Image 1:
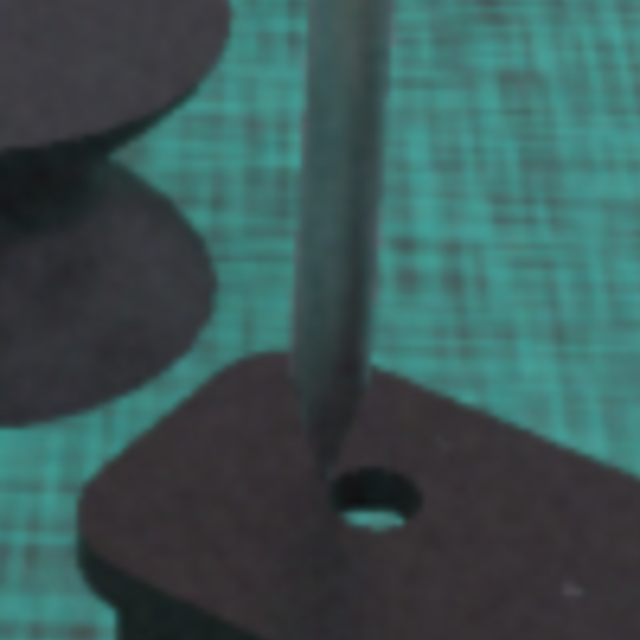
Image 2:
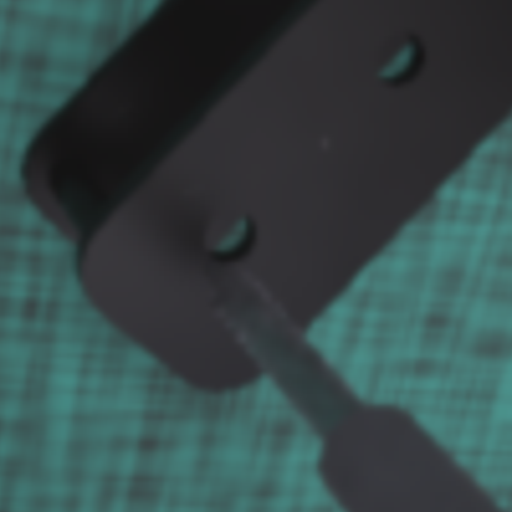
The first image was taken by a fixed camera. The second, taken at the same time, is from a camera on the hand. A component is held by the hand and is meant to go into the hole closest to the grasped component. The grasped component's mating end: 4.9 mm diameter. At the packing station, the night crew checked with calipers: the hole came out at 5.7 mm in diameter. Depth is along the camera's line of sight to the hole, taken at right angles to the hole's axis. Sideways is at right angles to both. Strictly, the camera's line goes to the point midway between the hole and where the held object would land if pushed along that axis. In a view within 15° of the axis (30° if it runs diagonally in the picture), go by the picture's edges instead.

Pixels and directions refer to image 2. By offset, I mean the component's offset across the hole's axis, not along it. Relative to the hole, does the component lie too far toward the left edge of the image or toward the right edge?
It lies too far toward the left edge.
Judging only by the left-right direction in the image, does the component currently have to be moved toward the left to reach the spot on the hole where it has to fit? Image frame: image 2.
No
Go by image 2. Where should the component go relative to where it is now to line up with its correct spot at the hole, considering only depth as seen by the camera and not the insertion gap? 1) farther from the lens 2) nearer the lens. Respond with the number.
2
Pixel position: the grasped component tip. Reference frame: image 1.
(323, 476)
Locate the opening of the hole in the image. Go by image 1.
(375, 496)
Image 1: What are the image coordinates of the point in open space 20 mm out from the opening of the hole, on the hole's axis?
(391, 206)
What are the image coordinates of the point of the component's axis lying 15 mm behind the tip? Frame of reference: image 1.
(336, 260)
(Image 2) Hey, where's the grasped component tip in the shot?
(210, 264)
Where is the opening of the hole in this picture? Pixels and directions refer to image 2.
(230, 237)
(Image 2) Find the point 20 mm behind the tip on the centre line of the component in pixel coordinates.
(280, 348)
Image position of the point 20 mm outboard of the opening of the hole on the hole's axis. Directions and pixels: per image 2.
(304, 320)
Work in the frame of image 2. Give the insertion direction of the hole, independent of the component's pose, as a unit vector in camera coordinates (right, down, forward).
[-0.49, -0.27, 0.83]
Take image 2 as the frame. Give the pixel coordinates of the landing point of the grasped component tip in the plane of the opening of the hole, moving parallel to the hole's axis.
(210, 263)
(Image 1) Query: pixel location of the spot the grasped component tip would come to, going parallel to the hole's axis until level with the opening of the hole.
(323, 478)
